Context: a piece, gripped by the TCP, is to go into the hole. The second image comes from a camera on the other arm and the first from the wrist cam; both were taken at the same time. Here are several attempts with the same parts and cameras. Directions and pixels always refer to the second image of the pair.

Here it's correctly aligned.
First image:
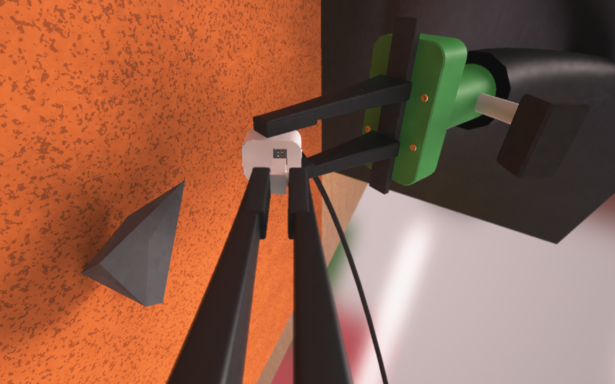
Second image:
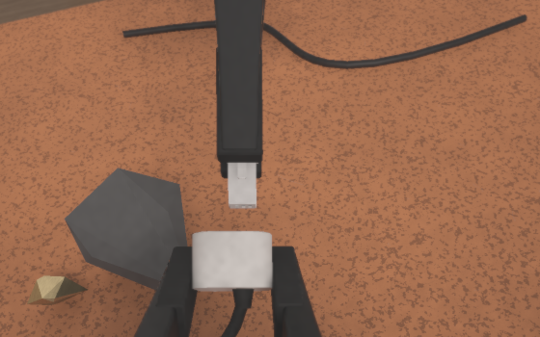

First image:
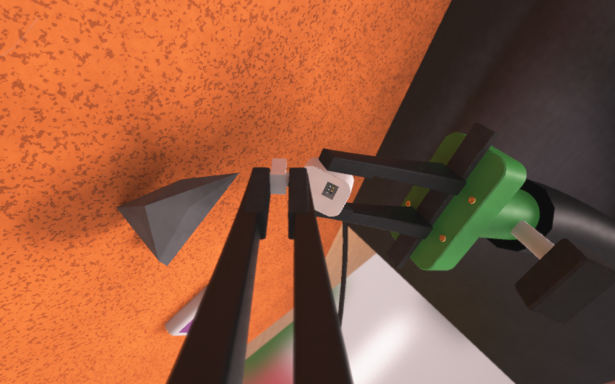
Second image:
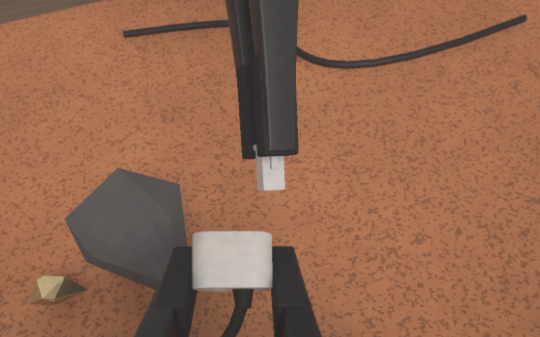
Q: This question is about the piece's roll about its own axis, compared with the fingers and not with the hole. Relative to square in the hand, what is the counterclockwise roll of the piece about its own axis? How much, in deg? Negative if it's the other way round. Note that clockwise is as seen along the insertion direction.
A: -1

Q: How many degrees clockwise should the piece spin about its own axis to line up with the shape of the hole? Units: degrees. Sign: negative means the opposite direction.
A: +19

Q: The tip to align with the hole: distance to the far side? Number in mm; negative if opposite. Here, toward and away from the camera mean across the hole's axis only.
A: -27

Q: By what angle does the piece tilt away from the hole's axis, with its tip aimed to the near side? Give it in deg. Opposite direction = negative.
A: -17

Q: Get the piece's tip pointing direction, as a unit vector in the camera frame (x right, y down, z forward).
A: [0.06, 0.97, 0.23]

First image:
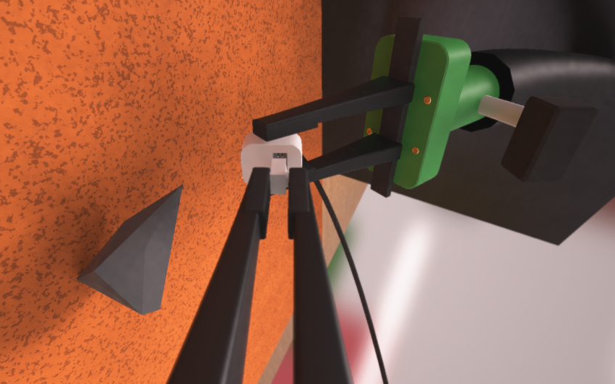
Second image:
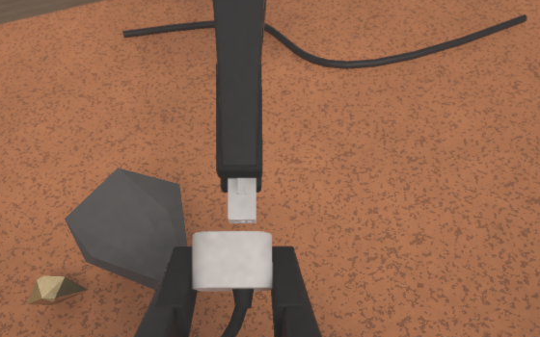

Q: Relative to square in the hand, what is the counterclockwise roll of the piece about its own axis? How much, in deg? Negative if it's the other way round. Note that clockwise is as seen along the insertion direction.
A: 0

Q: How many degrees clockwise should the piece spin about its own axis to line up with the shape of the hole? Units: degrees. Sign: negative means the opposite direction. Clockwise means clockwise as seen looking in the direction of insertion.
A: 0

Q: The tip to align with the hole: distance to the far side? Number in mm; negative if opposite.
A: 0

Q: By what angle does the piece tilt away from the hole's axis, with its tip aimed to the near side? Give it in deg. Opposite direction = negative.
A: 0

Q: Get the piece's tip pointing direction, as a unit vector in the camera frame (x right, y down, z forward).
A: [0.01, 1.00, -0.07]

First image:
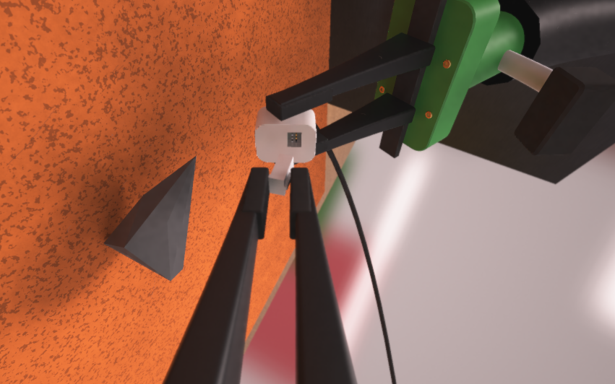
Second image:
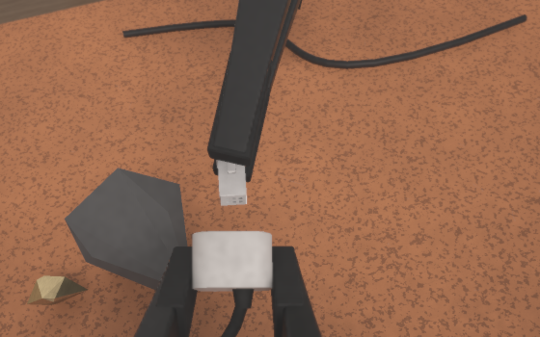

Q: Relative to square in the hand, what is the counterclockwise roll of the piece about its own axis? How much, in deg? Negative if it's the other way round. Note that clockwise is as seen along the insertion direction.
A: 0

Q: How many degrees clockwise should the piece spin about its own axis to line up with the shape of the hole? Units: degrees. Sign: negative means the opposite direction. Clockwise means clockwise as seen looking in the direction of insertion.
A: 0

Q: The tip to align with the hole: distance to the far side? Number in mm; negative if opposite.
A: -3

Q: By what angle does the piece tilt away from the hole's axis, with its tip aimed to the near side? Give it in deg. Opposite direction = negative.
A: +15

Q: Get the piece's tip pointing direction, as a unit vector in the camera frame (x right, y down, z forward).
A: [0.07, 0.94, -0.32]

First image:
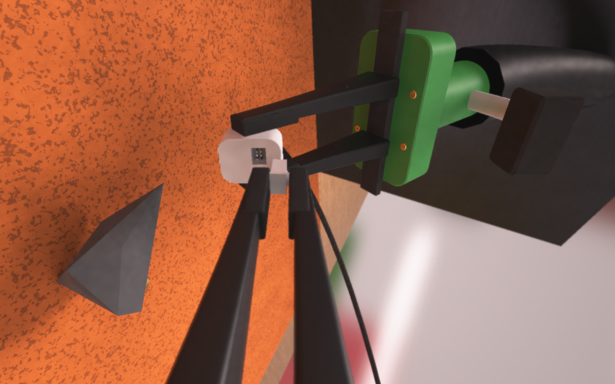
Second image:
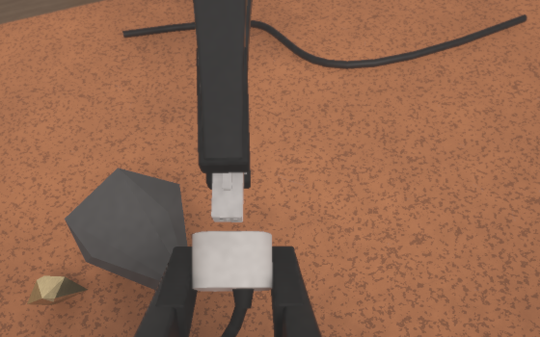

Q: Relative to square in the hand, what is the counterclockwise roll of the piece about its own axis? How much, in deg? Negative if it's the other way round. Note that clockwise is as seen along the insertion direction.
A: 0

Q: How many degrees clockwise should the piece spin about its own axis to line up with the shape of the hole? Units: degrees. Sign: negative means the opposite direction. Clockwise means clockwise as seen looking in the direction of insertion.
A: -1

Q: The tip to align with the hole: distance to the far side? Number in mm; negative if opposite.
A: +10

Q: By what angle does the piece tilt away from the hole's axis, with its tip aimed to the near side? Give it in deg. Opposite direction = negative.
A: +1

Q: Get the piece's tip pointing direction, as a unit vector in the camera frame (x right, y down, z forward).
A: [-0.02, 1.00, -0.08]
